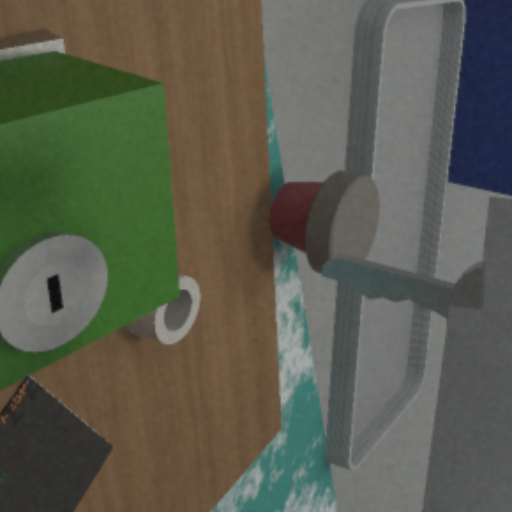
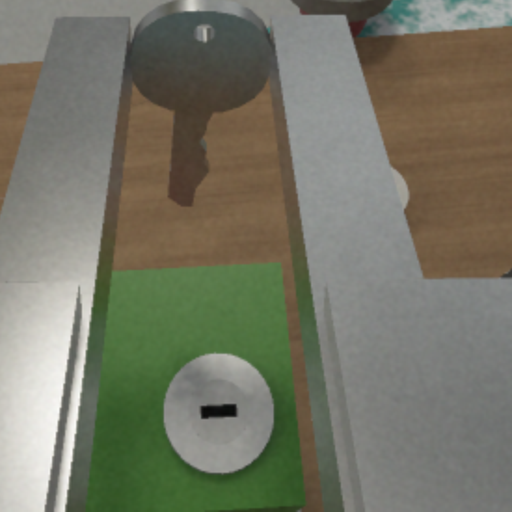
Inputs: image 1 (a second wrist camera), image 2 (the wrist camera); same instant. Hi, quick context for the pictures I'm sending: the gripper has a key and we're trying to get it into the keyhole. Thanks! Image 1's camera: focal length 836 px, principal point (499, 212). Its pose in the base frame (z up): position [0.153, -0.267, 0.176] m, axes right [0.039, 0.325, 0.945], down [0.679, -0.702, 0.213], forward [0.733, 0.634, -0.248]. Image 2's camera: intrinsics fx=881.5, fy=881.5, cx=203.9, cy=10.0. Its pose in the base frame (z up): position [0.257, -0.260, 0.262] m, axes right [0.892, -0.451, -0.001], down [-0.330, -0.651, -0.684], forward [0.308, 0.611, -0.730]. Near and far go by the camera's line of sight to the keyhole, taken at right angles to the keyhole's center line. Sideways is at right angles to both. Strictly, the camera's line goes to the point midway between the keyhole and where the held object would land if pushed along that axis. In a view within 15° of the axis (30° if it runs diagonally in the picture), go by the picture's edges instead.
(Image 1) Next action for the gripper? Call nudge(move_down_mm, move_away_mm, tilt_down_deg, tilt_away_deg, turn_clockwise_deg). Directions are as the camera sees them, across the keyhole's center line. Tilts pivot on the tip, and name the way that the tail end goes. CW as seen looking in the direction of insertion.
nudge(27.5, -23.4, 7, -16, -3)
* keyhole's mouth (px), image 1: (54, 293)
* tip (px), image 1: (324, 268)
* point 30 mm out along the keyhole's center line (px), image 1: (154, 340)
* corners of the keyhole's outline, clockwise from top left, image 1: (46, 278), (58, 273), (63, 308), (51, 313)
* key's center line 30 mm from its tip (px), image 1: (450, 302)
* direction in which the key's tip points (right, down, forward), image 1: [-0.96, -0.24, 0.11]
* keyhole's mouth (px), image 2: (218, 411)
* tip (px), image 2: (186, 201)
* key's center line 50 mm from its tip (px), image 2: (203, 28)
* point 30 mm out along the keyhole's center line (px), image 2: (222, 387)
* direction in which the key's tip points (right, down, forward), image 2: [-0.08, 0.76, 0.64]
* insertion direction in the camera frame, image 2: [-0.01, 0.55, 0.84]
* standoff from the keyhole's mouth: 0.0440 m
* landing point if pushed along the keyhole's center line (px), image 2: (187, 263)
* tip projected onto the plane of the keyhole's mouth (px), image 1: (182, 214)
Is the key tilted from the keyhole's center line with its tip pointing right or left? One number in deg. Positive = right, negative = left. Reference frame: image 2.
-4
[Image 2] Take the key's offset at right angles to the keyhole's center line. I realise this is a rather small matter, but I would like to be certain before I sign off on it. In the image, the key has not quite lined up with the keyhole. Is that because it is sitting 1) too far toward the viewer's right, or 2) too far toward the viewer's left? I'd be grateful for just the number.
2
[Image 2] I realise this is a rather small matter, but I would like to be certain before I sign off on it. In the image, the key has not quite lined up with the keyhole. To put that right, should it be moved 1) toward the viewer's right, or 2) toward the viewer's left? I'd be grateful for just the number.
1
